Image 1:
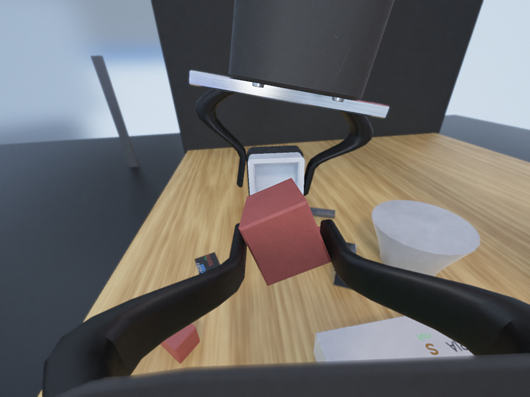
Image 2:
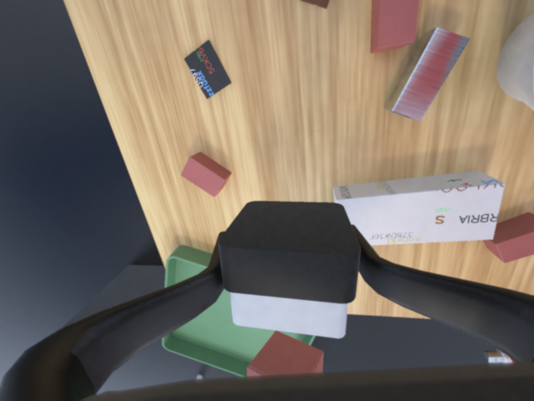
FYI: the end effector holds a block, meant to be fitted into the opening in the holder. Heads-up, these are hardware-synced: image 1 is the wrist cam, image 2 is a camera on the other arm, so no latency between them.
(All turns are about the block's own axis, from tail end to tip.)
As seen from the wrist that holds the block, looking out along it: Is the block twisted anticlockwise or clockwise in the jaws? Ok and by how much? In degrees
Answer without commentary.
anticlockwise, 21 degrees

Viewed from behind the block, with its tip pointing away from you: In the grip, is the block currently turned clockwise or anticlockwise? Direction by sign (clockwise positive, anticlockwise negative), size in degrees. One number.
-21

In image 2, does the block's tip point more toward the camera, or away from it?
toward
